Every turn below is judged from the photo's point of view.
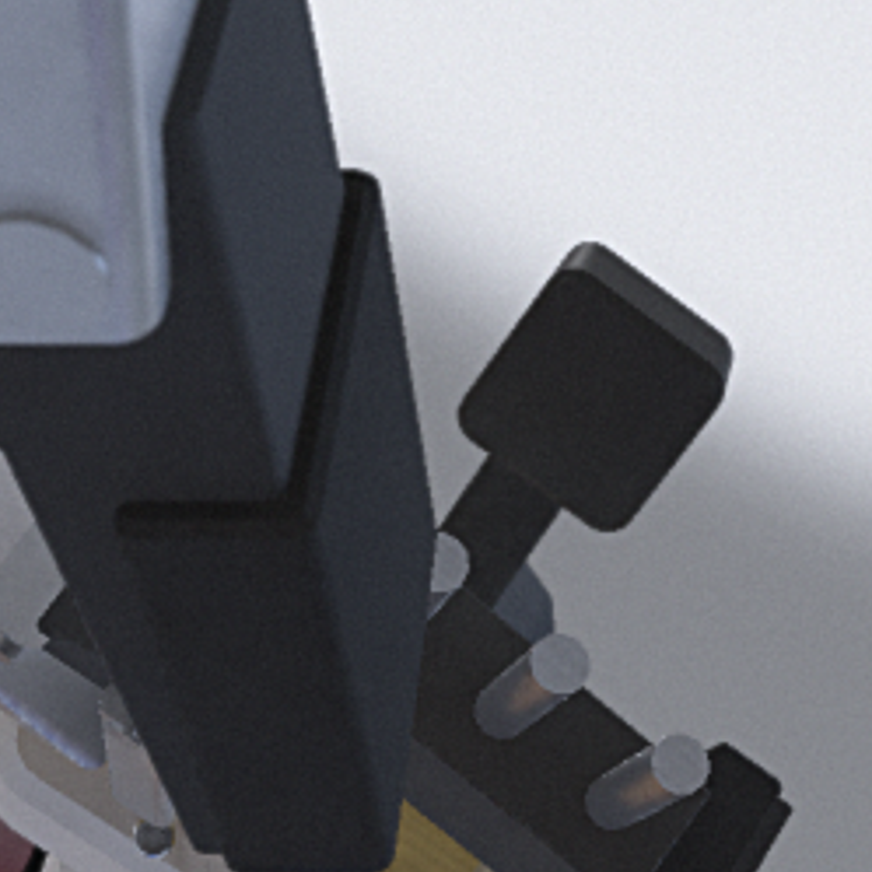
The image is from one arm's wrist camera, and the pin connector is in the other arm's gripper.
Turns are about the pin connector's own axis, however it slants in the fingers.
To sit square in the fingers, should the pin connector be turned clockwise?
No
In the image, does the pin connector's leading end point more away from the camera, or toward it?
Toward
